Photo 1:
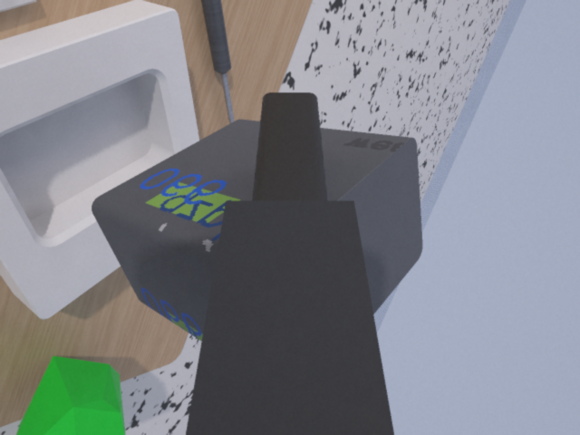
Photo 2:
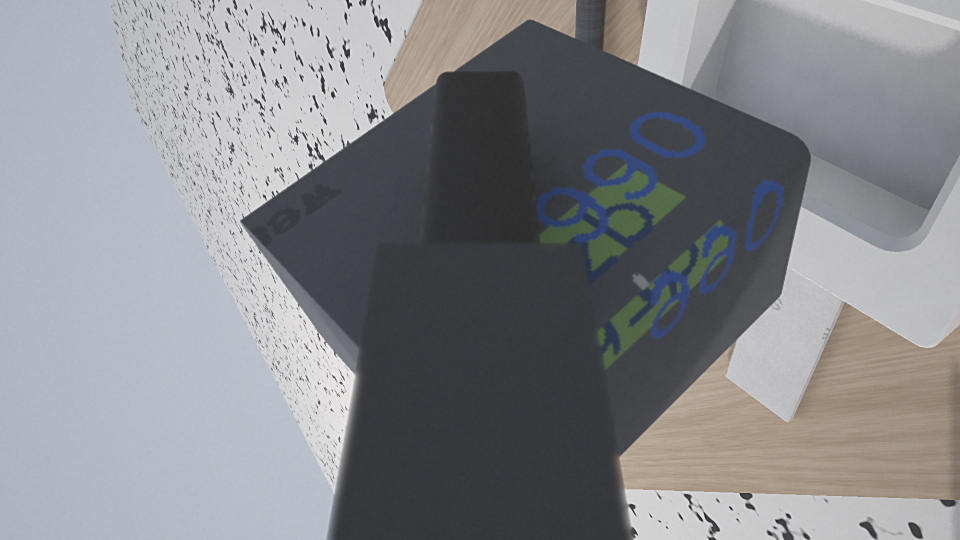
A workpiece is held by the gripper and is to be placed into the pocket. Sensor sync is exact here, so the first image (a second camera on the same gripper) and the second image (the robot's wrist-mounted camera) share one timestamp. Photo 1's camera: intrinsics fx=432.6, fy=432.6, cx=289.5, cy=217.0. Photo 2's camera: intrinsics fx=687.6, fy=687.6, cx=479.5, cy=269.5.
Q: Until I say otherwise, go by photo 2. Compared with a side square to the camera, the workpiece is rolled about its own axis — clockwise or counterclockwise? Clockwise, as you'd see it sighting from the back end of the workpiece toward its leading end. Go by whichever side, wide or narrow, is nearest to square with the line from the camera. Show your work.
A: Across its leading end, its midline runs from [536, 97] to [795, 234]
Square to the camera, that would run from [543, 33] to [754, 281]
So it's rolled about 35° counterclockwise
So: counterclockwise
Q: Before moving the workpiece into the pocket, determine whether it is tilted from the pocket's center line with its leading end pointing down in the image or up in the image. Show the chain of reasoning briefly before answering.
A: Leading end at [647, 156]
20 mm back along its center line: [559, 230]
If it were straight, that would be at [554, 200]
The difference has a component of 29.0 px down in the image
At about 6.65 px/mm, that's 29.0 / 6.65 = 4.4 mm
Its back end leans asin(4.4 / 20) = 13° that way, so its leading end points up in the image
So: up
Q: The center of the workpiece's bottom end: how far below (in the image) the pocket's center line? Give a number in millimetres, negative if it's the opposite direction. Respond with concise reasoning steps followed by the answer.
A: Leading end at [647, 156], pocket at [799, 97]
Gap along the axis ≈ 40.3 mm
Pushed straight in, it lands at [797, 86]
Its miss has a component of 11.5 px up in the image
Scale that way ≈ 5.34 px/mm
Offset = 11.5 / 5.34 = 2.2 mm
So: -2.2
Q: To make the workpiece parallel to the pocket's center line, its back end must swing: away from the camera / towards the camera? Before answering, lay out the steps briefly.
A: If it were straight, the workpiece would be seen about 47° from end-on
It's seen about 57° from end-on
Its back end leans 57 - 47 = 10° away from the camera, so its leading end points towards the camera
So: towards
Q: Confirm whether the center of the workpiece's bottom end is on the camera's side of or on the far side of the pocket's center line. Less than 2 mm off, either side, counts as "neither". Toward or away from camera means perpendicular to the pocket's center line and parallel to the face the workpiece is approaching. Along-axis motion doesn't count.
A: neither
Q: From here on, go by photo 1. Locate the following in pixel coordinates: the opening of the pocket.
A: [104, 156]
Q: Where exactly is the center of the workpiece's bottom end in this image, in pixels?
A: [195, 206]
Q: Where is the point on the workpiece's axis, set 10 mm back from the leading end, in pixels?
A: [218, 214]
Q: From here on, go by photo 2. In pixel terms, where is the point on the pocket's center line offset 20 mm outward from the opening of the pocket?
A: [732, 130]
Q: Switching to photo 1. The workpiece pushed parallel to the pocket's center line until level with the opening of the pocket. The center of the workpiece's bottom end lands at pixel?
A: [109, 159]
